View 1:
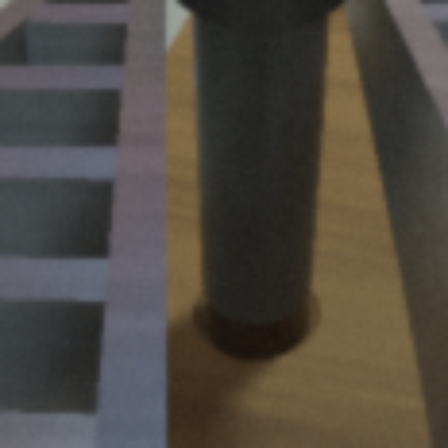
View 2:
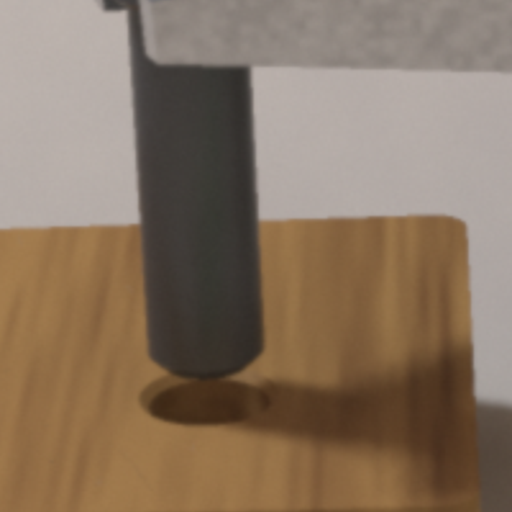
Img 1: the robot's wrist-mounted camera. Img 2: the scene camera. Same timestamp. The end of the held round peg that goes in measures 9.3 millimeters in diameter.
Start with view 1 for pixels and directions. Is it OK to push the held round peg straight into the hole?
Yes. It's lined up and straight, so push it straight in.
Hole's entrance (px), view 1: (257, 311)
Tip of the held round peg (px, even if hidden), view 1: (256, 289)
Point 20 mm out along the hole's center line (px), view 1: (260, 138)
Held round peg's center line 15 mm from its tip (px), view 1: (259, 160)
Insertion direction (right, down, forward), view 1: [0.05, 0.84, 0.53]
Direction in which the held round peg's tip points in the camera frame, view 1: [0.05, 0.84, 0.54]
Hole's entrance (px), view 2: (208, 395)
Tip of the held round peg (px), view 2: (206, 361)
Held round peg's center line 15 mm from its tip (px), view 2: (197, 183)
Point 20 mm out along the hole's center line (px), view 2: (194, 158)
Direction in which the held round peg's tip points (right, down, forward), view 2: [0.06, 0.93, 0.36]
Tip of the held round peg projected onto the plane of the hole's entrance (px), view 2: (209, 396)
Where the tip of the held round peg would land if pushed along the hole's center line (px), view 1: (256, 311)
